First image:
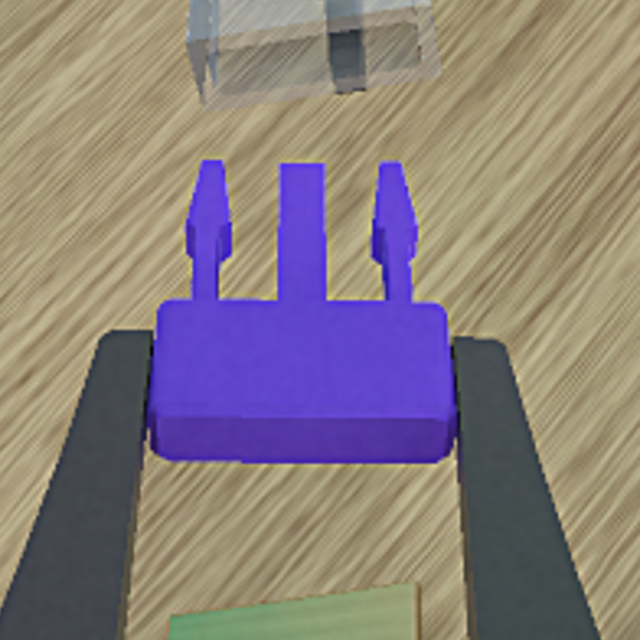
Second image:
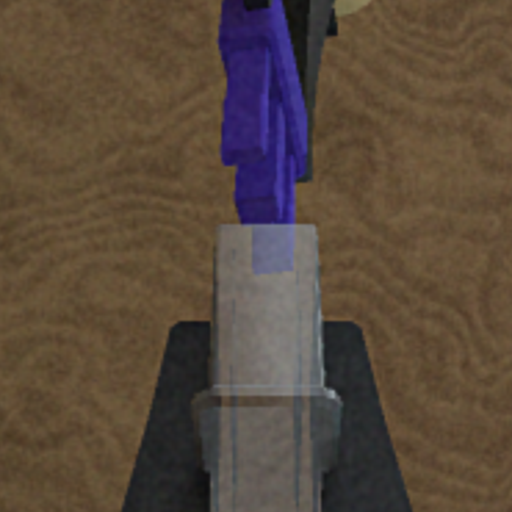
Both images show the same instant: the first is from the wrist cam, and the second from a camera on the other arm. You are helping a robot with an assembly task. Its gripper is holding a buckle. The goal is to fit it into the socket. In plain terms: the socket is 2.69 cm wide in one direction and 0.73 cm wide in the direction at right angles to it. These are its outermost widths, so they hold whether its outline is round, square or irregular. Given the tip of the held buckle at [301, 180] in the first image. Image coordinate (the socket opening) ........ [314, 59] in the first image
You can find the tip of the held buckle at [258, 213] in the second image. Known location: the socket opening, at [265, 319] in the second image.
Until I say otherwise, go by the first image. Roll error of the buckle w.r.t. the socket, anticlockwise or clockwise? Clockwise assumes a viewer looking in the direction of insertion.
clockwise
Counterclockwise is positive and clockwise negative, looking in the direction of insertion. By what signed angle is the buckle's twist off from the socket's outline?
-11°
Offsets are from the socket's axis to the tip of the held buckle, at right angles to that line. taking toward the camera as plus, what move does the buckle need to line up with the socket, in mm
+1.2 mm
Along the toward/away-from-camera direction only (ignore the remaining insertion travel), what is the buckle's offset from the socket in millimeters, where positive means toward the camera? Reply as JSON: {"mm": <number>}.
{"mm": -1.2}
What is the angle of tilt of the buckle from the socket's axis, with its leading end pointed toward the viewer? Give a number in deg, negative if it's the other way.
-2
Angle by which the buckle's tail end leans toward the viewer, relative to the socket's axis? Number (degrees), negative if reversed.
2
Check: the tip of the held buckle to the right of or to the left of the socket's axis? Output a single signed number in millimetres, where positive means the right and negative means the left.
-2.1
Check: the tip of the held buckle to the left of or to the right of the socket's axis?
left
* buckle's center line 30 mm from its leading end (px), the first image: [301, 371]
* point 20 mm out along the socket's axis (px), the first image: [318, 161]
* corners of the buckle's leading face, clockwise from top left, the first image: [201, 159], [401, 161], [398, 200], [202, 197]
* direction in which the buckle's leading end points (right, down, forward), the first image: [0.01, -0.63, 0.78]
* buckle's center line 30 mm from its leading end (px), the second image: [264, 86]
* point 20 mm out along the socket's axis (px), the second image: [264, 209]
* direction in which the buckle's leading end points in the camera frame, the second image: [-0.03, 0.66, -0.75]
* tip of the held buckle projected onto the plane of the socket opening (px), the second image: [258, 331]
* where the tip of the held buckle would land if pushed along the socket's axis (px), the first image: [298, 67]
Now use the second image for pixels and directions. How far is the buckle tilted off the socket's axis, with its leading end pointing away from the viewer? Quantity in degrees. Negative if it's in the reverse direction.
0
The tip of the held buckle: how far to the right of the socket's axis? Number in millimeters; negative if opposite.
-0.9
